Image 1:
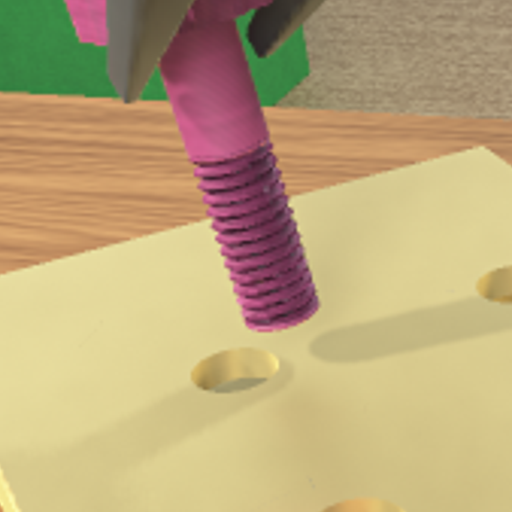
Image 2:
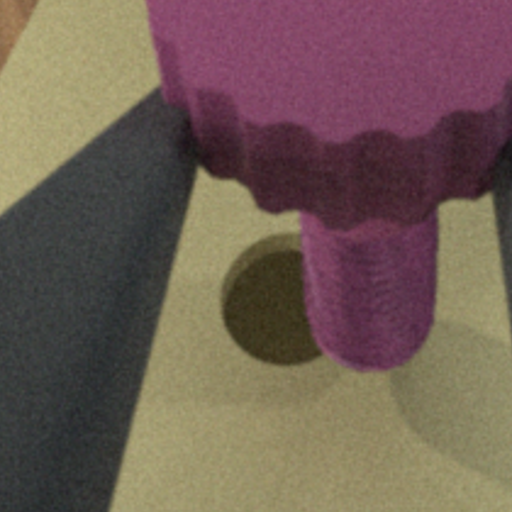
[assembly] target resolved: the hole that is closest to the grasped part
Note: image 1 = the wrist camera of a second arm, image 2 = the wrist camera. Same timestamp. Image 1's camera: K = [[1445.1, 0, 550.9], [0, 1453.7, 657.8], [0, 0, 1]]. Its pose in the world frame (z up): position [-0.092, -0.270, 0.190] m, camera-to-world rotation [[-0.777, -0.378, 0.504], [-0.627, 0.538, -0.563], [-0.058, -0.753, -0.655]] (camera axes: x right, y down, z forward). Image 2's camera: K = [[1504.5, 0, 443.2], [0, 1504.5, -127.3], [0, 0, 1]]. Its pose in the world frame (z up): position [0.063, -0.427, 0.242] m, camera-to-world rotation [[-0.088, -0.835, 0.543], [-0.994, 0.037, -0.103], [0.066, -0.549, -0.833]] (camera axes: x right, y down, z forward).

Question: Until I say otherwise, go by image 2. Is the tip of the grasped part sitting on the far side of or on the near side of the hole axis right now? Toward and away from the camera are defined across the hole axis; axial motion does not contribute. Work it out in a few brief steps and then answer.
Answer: Image 2: tip at [371, 313], hole at [288, 297]
Image 1: tip at [283, 315], hole at [234, 369]
Let g be the gap along the axis, d the offset away from image 2's camera, and s the offset to the right in image 2
s ≈ 10.6 mm
In image 2 it looks -2.8 mm out along the axis: 0.3 g + 0.95 d - 0.08 s = -2.8
In image 1 it looks 8.6 mm out along the axis: 0.88 g + 0.4 d + 0.25 s = 8.6
Solving: g = 9.0 mm, d = -4.9 mm
Answer: Near side
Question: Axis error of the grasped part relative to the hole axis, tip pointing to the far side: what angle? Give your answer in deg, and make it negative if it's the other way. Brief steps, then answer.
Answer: If it were straight, the grasped part would be seen about 17° from end-on
It's seen about 25° from end-on
Its rear end leans 25 - 17 = 8° to the far side, so its tip points to the near side
Answer: -8
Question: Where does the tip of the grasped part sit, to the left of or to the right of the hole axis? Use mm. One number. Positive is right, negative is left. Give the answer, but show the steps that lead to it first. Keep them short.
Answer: Tip at [371, 313], hole at [288, 297]
Gap along the axis ≈ 9.0 mm
Pushed straight in, it lands at [370, 334]
Its miss has a component of 82.1 px right
Scale that way ≈ 7.76 px/mm
Offset = 82.1 / 7.76 = 10.6 mm
Answer: 10.6
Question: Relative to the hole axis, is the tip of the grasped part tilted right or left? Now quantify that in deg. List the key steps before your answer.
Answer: Tip at [371, 313]
50 mm back along its center line: [365, 91]
If it were straight, that would be at [385, 154]
The difference has a component of 19.3 px left
At about 10.29 px/mm, that's 19.3 / 10.29 = 1.9 mm
Its rear end leans asin(1.9 / 50) = 2° that way, so its tip points right
Answer: Right, 2°
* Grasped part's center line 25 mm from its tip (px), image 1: [243, 191]
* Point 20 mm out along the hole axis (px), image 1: [213, 277]
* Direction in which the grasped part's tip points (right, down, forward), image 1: [0.18, 0.78, 0.60]
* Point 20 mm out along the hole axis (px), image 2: [284, 244]
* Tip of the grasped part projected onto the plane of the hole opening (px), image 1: [291, 355]
